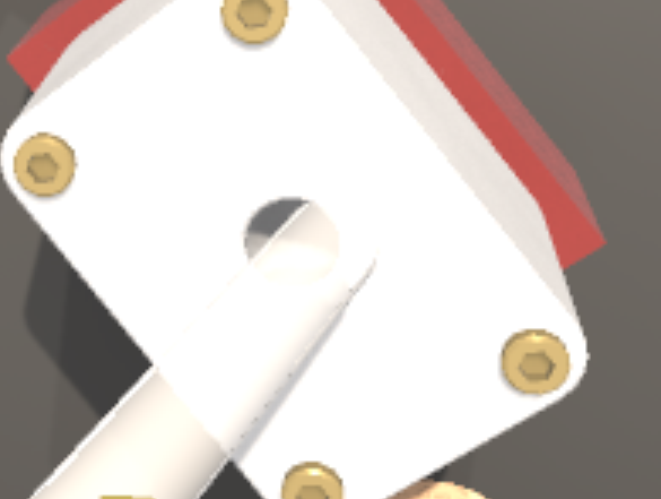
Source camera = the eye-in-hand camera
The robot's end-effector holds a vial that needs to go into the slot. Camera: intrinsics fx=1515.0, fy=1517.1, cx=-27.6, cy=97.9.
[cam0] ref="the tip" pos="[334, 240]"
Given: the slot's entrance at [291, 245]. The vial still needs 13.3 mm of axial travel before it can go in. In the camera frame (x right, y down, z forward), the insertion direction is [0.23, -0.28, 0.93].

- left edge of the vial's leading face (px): [293, 230]
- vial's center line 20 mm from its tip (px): [251, 339]
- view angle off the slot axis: 21.5°
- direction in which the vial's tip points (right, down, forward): [0.54, -0.35, 0.77]
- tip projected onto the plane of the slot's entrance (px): [335, 194]
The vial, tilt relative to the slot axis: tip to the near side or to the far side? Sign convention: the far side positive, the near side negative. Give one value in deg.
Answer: -7.0
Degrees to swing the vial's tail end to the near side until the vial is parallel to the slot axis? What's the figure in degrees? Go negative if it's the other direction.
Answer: 7.0
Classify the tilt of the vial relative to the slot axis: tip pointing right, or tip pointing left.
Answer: right
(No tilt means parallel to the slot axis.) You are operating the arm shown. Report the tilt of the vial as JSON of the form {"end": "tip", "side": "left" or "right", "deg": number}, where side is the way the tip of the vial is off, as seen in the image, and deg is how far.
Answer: {"end": "tip", "side": "right", "deg": 19.3}
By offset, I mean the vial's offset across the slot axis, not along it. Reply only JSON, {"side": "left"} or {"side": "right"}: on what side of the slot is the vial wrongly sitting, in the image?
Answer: {"side": "right"}
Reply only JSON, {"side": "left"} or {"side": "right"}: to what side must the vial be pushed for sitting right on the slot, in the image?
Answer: {"side": "left"}
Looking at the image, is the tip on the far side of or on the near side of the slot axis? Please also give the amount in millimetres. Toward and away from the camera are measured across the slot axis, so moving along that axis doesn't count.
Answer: 6 mm to the near side
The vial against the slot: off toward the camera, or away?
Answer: toward the camera
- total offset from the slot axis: 7 mm
